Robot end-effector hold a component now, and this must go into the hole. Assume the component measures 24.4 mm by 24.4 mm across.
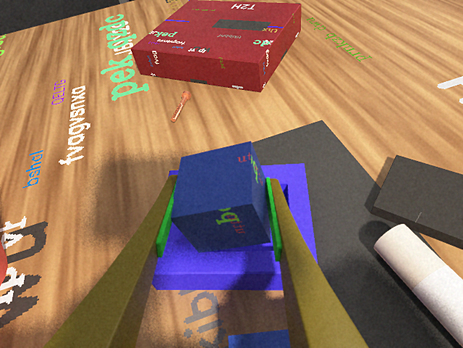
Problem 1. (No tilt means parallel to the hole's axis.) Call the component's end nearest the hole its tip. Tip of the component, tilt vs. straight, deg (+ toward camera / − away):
2°

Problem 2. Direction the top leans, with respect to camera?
Away from the camera.

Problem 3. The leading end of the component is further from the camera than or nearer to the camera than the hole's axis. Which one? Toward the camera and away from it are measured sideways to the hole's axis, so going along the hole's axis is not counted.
nearer

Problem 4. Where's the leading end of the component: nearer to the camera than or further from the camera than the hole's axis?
nearer

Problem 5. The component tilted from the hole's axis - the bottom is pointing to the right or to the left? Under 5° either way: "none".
right

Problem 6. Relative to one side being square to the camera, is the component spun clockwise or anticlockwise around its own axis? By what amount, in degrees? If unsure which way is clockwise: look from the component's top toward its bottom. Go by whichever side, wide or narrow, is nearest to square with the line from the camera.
26° clockwise

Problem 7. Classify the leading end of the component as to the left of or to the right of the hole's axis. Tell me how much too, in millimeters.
5.6 mm left
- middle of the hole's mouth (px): (250, 215)
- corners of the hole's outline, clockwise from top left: (215, 186), (287, 183), (293, 250), (208, 251)
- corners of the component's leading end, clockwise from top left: (205, 194), (267, 182), (271, 242), (199, 252)
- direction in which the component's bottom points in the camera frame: [0.32, 0.64, 0.70]
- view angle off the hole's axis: 34°
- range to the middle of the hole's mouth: 11.8 cm
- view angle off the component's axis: 39°
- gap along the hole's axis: 7.9 mm
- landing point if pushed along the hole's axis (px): (237, 228)
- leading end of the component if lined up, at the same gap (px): (248, 203)
